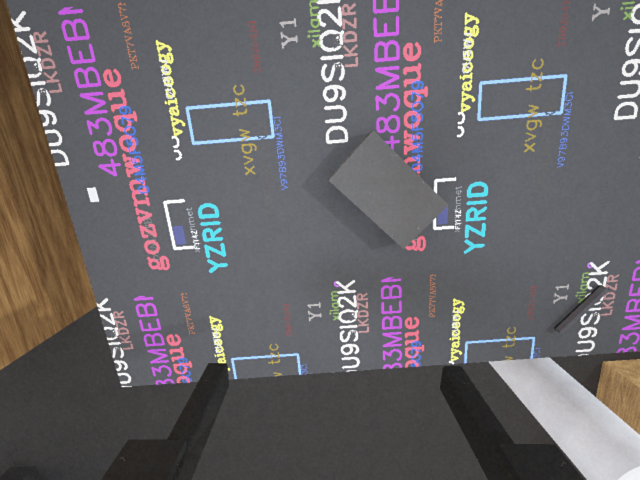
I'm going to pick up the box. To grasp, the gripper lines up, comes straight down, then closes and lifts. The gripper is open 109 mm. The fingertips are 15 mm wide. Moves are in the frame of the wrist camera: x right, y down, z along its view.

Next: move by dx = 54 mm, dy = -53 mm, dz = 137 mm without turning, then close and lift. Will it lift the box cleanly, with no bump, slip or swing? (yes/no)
no

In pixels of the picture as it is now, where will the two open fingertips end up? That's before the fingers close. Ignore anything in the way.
(327, 256) and (439, 258)

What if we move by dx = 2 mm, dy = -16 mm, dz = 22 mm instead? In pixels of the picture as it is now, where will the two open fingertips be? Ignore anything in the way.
(243, 331) and (429, 334)

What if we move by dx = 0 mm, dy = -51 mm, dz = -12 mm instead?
(220, 277) and (451, 281)

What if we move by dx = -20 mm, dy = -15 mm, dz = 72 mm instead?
(231, 312) and (375, 314)

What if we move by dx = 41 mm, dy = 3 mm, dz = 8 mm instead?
(309, 374) and (511, 376)

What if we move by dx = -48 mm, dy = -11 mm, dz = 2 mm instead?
(136, 352) and (346, 355)

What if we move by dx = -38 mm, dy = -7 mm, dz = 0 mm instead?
(154, 362) and (367, 365)

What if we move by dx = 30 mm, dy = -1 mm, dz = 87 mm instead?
(299, 324) and (434, 326)

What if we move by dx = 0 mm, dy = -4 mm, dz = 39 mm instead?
(247, 342) and (416, 344)
